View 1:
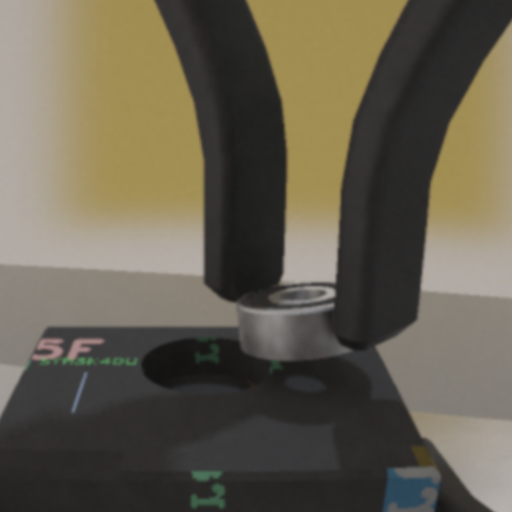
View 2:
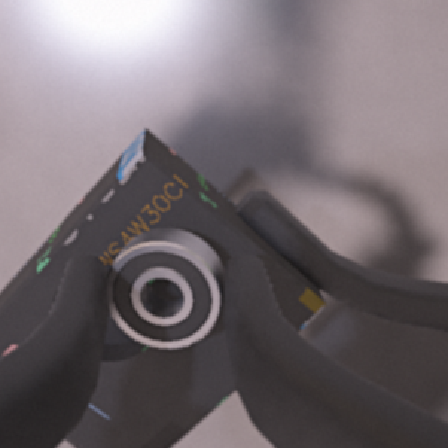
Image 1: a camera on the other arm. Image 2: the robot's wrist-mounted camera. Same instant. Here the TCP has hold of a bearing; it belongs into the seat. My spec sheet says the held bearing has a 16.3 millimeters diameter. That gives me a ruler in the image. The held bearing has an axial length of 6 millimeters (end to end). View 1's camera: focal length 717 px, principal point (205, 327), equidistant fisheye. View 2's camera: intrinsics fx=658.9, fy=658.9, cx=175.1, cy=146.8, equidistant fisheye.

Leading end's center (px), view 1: (306, 339)
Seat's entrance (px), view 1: (206, 363)
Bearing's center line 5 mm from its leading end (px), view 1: (302, 300)
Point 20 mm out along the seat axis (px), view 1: (207, 210)
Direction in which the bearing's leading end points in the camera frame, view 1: [0.12, 0.96, 0.25]
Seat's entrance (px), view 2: (106, 315)
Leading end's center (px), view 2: (169, 281)
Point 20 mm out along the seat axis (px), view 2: (93, 385)
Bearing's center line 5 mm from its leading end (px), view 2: (162, 295)
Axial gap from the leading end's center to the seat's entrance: 4.3 mm
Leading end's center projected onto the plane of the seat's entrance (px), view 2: (169, 269)
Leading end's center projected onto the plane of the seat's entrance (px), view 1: (304, 370)
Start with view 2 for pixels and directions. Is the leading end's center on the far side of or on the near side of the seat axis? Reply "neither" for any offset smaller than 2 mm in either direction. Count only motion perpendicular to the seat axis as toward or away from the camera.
Near side
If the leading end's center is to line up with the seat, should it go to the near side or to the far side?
Far side
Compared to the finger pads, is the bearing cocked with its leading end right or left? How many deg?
10° right
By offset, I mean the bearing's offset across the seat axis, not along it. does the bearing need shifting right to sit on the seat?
no
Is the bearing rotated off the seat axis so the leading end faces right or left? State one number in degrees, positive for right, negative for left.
10
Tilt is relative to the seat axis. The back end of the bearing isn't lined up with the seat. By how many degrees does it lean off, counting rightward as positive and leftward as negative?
-10°
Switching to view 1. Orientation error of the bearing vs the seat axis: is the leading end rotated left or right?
Right
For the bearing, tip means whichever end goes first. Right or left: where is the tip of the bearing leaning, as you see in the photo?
right
